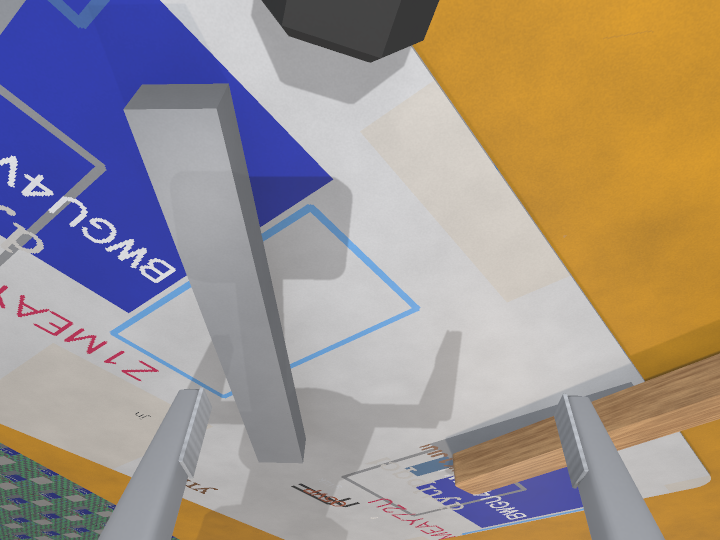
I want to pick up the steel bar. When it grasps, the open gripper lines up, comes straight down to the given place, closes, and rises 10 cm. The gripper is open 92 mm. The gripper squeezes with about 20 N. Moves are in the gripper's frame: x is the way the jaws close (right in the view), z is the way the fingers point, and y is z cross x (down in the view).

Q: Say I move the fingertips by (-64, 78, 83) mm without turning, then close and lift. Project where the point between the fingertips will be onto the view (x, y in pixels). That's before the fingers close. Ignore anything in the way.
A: (251, 331)

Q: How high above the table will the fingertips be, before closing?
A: 3 mm

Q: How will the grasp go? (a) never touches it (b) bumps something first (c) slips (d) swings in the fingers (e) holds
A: e
